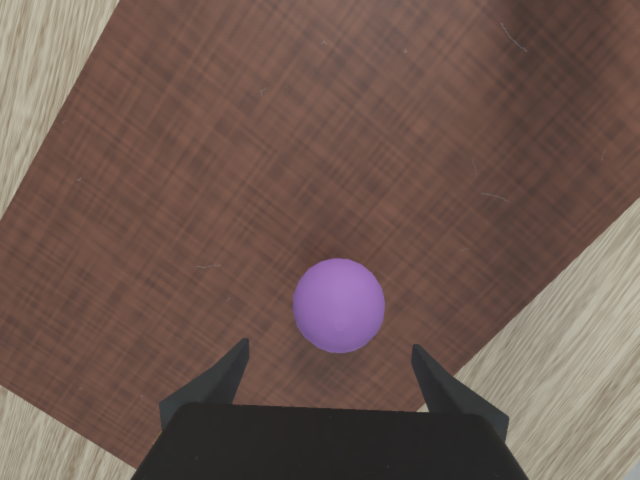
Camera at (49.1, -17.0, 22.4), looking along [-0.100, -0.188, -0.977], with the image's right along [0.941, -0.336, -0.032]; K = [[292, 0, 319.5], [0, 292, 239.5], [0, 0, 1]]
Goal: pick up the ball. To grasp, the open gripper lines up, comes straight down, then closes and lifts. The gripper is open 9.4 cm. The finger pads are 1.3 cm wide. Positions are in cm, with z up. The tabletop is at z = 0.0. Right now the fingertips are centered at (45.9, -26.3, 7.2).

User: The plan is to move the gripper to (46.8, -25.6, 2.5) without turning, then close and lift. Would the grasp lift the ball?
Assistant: Yes

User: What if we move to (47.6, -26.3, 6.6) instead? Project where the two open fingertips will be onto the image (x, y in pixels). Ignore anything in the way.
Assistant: (278, 334) and (437, 340)

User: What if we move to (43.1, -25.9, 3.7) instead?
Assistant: (223, 325) and (356, 330)

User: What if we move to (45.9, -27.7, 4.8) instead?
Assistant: (266, 344) and (407, 349)

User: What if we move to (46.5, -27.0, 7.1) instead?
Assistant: (262, 355) and (423, 360)
